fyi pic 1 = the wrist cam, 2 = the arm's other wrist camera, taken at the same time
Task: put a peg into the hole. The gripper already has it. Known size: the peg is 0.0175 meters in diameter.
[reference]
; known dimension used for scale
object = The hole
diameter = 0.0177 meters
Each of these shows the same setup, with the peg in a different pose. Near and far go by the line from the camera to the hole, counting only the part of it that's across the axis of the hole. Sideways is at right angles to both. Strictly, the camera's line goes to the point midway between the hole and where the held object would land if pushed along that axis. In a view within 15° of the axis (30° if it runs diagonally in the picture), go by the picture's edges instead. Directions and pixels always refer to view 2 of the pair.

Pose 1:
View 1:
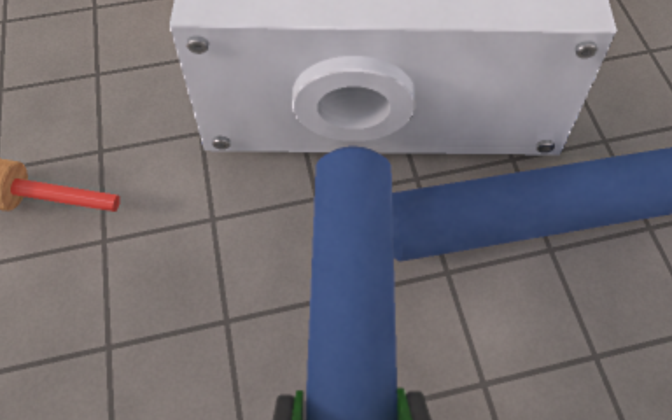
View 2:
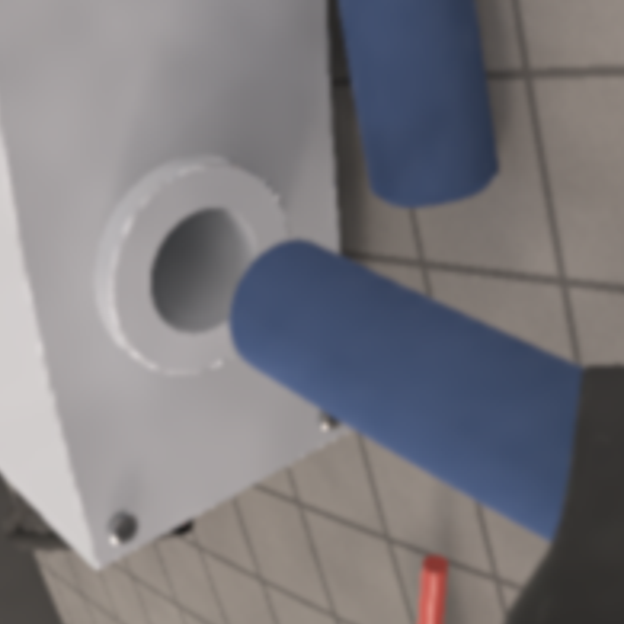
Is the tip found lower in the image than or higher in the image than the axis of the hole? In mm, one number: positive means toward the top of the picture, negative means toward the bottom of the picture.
1
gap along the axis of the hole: 14 mm

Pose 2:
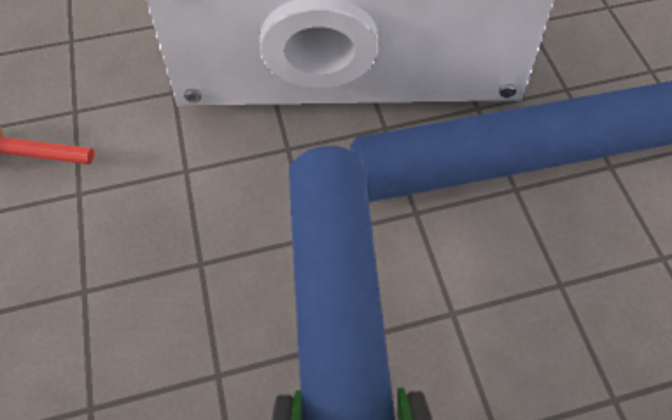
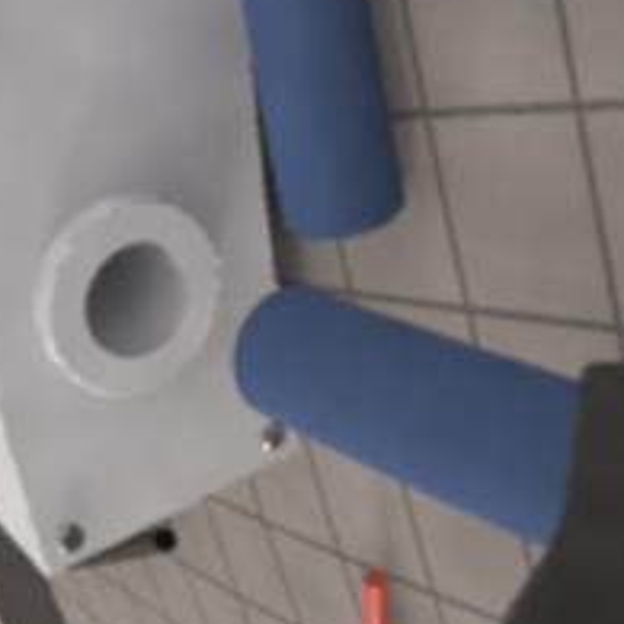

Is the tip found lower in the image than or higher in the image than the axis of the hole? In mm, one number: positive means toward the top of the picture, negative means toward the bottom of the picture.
5
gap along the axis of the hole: 30 mm

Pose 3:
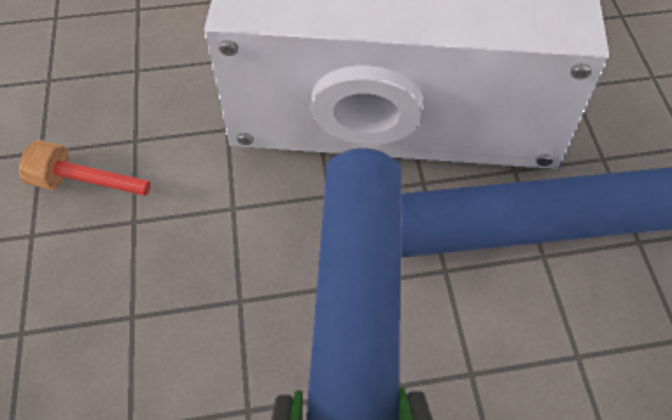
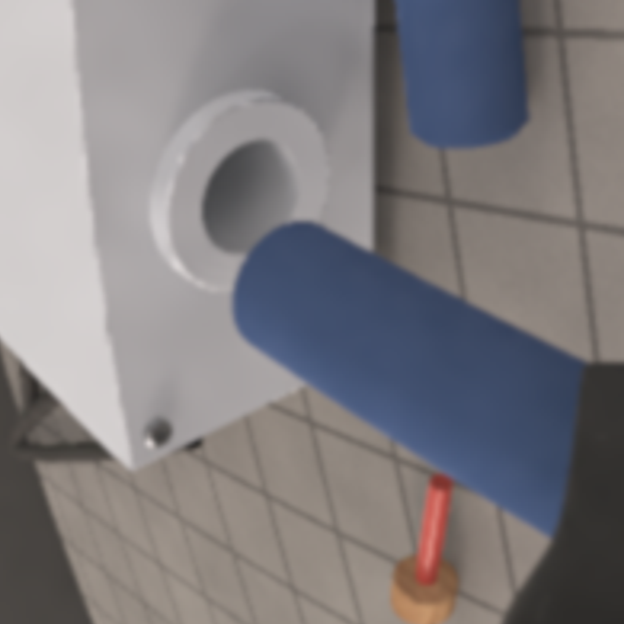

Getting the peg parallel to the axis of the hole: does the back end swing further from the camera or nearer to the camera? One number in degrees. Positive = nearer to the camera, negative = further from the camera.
-1

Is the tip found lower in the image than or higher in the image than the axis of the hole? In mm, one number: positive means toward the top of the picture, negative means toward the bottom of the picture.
-8
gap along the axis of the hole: 23 mm

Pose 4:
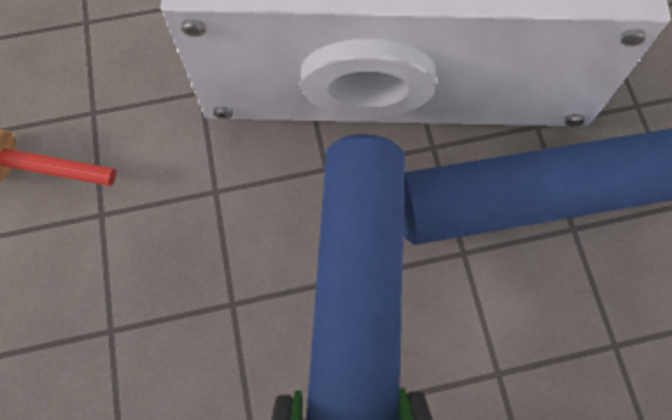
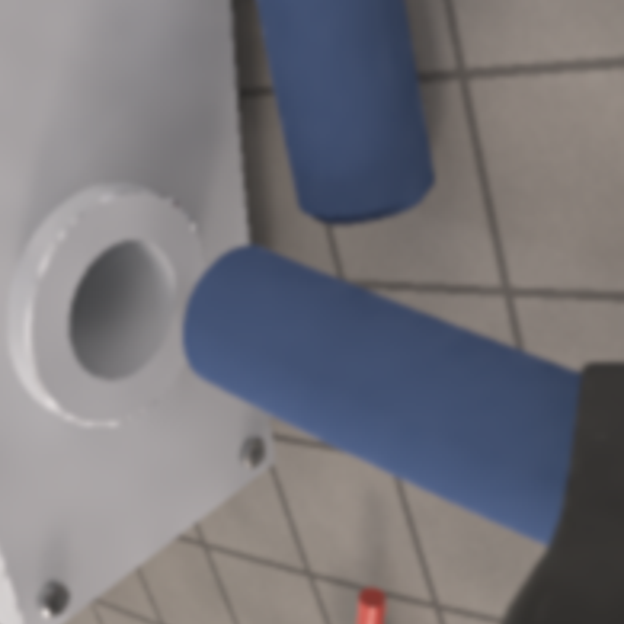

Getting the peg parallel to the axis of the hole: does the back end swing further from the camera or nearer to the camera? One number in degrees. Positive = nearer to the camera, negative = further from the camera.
0

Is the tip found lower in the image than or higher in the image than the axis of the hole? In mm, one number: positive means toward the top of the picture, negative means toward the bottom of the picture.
5
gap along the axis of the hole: 10 mm
